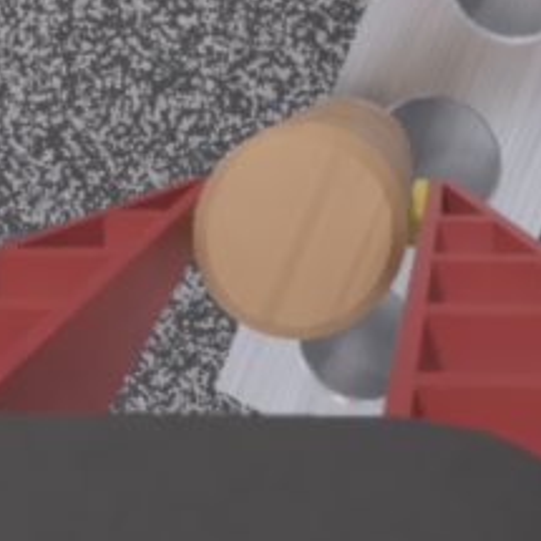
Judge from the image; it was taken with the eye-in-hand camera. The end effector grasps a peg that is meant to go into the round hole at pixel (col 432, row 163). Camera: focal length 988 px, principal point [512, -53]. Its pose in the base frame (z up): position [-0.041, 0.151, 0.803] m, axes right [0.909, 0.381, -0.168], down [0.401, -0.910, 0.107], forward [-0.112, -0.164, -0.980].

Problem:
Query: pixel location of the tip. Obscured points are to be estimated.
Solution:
[345, 164]
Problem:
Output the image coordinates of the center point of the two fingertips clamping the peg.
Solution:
[325, 193]
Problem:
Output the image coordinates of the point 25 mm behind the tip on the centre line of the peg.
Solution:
[334, 180]
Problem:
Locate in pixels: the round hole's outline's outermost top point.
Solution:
[431, 98]
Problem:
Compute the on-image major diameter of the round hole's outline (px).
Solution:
133
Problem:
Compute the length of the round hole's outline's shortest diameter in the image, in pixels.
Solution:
124
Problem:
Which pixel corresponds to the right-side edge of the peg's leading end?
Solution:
[402, 165]
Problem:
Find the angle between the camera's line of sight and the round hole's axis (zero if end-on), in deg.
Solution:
23
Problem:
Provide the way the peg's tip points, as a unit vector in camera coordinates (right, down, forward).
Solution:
[-0.09, 0.10, 0.99]
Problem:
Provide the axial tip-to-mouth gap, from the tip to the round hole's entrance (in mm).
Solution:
6.2
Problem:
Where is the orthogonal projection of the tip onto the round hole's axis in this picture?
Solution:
[424, 173]
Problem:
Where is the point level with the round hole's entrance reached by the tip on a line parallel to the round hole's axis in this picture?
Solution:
[355, 154]
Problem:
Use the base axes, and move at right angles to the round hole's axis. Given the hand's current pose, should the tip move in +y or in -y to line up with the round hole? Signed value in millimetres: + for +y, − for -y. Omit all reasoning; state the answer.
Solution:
5.2
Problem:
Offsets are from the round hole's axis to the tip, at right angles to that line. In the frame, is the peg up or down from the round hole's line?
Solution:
It's up from the line in the frame.
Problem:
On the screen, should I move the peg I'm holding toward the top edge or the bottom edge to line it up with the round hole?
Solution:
bottom
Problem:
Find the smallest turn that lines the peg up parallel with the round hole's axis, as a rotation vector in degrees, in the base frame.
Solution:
[17, -9, 0]
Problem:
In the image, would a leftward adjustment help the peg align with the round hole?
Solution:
No
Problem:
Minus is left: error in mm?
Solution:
-15.8 mm
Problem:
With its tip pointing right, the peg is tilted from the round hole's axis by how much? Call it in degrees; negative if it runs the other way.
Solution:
-15
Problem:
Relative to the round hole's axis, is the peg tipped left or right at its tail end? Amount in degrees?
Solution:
15° right
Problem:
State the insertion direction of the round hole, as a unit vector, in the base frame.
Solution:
[0.00, 0.00, -1.00]
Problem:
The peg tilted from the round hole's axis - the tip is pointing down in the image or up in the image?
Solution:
Down
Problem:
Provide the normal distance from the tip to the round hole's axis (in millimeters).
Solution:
15.8
